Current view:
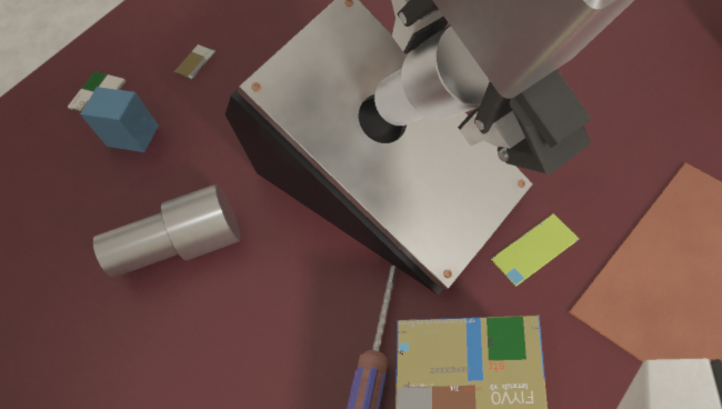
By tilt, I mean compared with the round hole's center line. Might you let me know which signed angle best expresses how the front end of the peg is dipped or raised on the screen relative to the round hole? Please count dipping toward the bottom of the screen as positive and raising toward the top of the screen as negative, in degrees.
-5°

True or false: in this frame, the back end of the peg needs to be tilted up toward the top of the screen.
True

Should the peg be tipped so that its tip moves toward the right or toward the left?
Its tip should move toward the right.

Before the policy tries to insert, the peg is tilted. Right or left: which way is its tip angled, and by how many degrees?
Left, 6 degrees

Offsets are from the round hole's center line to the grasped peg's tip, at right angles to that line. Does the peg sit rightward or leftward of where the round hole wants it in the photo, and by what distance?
Rightward, 2.8 mm

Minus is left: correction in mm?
-2.8 mm

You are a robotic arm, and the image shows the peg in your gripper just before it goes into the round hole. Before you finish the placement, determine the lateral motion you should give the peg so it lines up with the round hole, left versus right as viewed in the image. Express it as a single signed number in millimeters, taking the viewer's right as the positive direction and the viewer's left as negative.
-2.8 mm

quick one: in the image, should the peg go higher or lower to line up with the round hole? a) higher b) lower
b

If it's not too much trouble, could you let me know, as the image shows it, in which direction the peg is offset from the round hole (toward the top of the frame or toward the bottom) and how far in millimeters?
Toward the top of the frame, 4.9 mm

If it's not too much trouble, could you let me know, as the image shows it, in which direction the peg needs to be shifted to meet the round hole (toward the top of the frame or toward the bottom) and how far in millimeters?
Toward the bottom of the frame, 4.9 mm
